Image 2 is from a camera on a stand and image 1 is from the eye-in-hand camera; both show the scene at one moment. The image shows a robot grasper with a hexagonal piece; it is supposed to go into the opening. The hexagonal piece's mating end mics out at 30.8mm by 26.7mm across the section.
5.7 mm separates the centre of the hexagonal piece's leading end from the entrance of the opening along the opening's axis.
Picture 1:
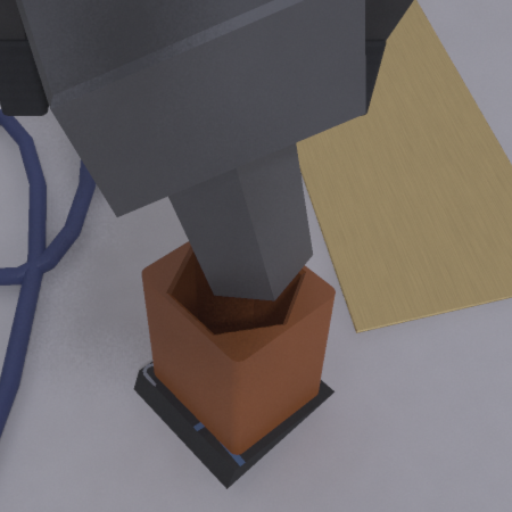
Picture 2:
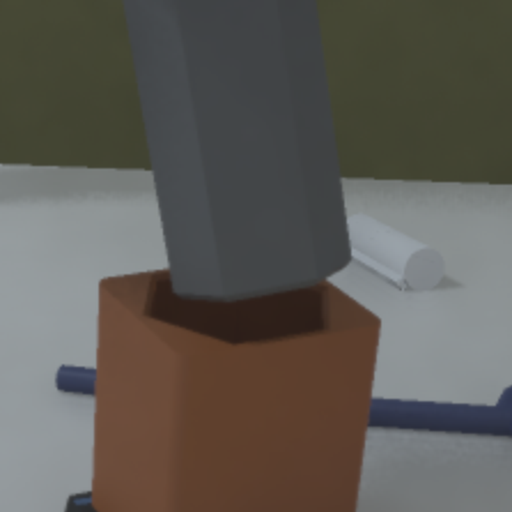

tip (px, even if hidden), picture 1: [253, 252]
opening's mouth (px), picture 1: [236, 282]
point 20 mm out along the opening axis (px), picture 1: [237, 226]
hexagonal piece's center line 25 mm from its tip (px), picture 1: [237, 202]
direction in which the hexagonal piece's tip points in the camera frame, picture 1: [0.22, 0.39, 0.90]
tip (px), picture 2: [263, 283]
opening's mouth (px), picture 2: [237, 300]
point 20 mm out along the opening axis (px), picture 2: [247, 190]
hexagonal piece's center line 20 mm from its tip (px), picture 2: [245, 164]
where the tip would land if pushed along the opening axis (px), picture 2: [260, 314]
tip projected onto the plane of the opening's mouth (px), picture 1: [252, 267]

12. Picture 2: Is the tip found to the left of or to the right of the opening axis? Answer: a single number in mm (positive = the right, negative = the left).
4.2

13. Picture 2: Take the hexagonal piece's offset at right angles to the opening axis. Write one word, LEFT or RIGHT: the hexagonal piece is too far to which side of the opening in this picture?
RIGHT

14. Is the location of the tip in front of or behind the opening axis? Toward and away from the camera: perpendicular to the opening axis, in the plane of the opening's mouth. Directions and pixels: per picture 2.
in front

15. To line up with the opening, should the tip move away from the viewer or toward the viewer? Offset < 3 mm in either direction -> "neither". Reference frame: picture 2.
away

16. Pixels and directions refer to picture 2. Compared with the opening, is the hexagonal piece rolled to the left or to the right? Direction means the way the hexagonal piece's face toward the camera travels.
left

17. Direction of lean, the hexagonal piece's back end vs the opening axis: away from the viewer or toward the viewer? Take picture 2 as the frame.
away

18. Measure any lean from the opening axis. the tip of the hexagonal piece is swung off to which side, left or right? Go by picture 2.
right

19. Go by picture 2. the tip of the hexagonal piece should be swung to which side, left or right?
left
